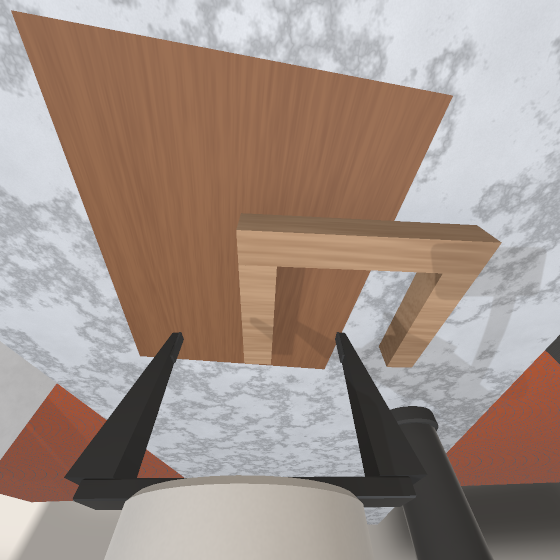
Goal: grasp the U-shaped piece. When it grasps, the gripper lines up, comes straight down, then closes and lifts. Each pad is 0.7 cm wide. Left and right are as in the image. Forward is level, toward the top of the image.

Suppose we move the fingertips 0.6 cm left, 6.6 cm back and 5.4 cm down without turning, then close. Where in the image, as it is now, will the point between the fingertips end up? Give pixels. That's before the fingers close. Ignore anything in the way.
(260, 333)

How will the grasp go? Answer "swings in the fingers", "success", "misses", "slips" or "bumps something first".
success
